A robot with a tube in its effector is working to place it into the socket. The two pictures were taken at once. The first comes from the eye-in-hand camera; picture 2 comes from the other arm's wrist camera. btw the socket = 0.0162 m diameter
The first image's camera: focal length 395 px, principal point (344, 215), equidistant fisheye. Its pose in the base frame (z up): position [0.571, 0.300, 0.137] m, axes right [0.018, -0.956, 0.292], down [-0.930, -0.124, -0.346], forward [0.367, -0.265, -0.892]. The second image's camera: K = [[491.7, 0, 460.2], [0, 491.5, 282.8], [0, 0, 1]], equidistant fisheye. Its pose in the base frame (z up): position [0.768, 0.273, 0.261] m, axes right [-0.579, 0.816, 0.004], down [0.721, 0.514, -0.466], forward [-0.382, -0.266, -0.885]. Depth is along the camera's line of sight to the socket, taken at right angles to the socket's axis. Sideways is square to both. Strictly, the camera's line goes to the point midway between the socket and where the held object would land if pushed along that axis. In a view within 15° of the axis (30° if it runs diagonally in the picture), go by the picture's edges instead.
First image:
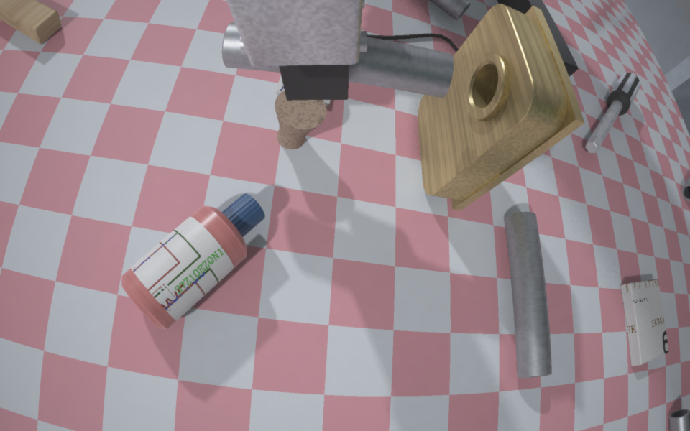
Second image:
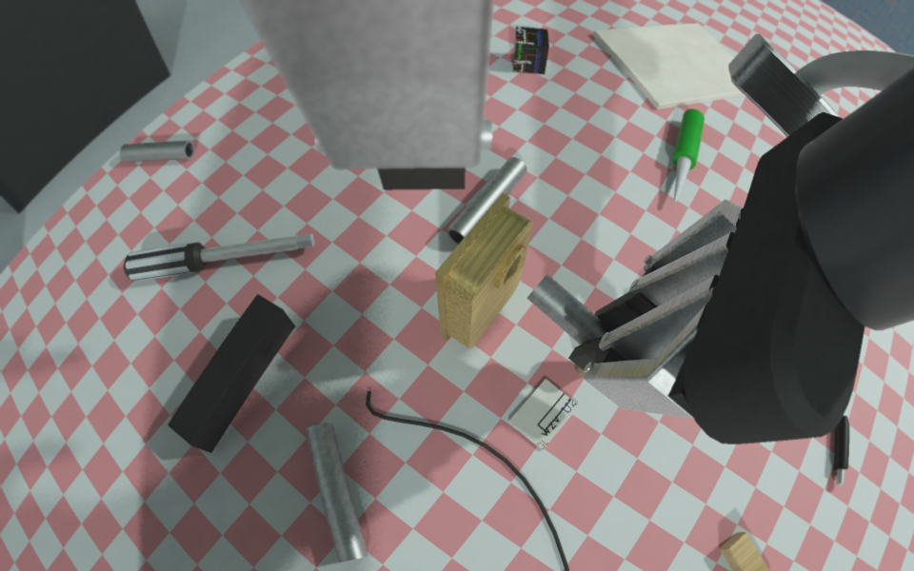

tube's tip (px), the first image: (446, 75)
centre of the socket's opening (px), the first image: (482, 85)
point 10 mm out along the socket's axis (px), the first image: (458, 77)
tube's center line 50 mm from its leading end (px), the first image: (294, 50)
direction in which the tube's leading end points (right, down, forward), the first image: [0.99, 0.14, 0.06]
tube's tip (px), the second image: (536, 285)
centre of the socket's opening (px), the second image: (513, 269)
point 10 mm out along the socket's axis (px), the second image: (531, 279)
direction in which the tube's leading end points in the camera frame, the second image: [-0.75, -0.65, 0.13]
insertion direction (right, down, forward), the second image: [-0.82, -0.51, 0.27]
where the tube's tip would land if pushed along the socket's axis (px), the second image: (512, 271)
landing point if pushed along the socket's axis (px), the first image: (480, 86)
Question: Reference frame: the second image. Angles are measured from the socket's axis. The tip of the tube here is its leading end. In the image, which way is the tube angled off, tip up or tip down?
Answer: Tip up
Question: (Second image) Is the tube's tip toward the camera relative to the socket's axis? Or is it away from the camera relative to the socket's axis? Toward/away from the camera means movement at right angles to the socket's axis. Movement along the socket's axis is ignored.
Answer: away
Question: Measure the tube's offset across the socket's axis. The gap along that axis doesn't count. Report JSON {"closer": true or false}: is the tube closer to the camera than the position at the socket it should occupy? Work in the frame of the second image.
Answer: {"closer": false}
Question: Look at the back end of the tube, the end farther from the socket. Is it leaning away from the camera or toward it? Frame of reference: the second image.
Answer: Away
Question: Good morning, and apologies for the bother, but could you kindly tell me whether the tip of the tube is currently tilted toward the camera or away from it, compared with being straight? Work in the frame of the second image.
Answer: Toward
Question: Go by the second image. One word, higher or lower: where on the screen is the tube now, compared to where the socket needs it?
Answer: lower
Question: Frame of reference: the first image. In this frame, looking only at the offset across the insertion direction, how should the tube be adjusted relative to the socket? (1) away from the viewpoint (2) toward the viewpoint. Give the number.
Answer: 2
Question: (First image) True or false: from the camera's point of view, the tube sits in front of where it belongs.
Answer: False
